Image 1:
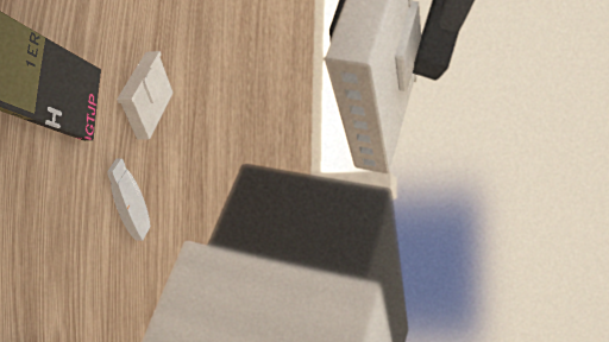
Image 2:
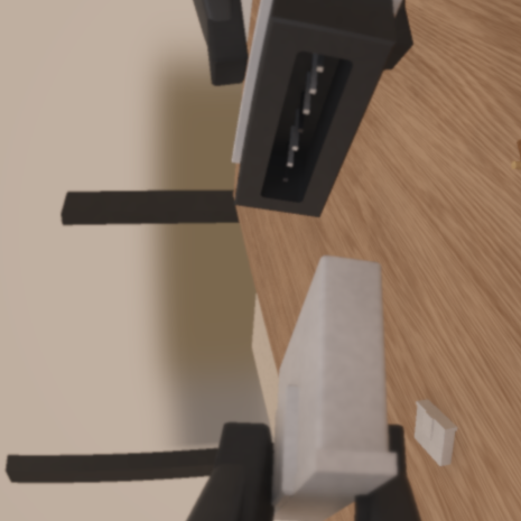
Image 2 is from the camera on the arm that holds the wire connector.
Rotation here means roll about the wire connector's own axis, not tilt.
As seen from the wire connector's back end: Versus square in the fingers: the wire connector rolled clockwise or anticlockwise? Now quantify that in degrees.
15.8 degrees clockwise
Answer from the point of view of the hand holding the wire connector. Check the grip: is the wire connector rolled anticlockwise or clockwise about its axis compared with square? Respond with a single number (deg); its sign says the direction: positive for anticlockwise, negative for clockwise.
-15.8
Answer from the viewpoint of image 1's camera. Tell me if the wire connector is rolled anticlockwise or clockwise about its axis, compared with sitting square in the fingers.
anticlockwise
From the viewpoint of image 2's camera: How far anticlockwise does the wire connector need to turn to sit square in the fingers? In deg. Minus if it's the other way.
15.8
